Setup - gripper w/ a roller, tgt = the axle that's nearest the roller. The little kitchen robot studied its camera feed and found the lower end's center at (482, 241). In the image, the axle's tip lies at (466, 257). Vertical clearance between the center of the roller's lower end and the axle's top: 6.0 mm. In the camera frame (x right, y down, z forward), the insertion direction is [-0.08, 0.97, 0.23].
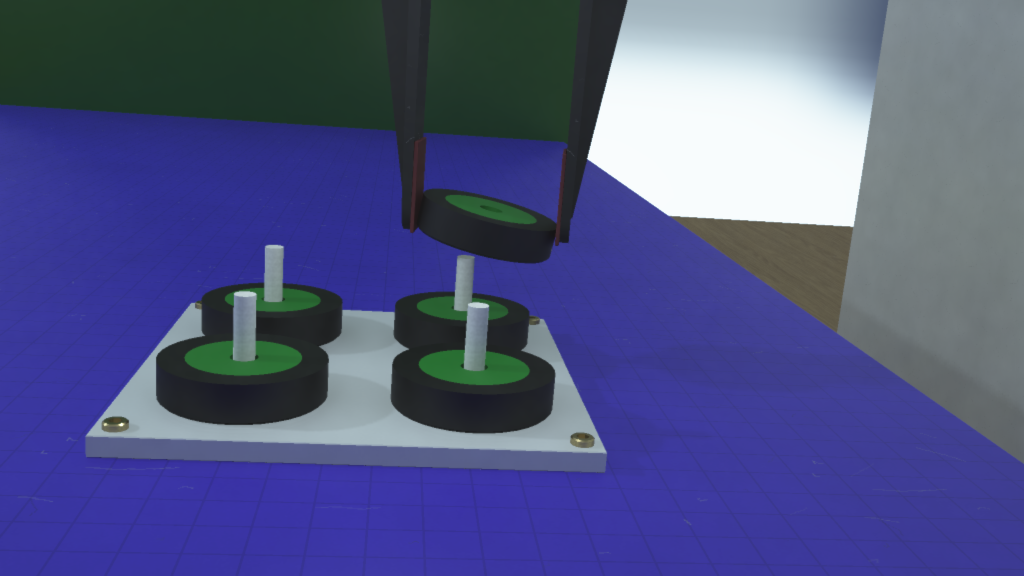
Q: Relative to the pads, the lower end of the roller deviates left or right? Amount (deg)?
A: 10° left

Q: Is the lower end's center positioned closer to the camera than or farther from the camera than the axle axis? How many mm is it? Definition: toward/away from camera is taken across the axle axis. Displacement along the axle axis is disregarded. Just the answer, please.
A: 1.6 mm closer

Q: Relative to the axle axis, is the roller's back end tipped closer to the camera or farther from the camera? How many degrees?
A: 1° closer

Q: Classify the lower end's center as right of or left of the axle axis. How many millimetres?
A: 5.2 mm right

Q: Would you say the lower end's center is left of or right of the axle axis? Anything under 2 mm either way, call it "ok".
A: right
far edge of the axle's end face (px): (466, 255)
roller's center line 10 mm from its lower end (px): (490, 212)
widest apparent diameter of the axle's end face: 17 px
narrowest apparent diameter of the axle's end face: 4 px
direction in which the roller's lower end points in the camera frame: [-0.25, 0.94, 0.25]
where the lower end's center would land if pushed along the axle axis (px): (481, 259)
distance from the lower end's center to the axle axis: 5.4 mm
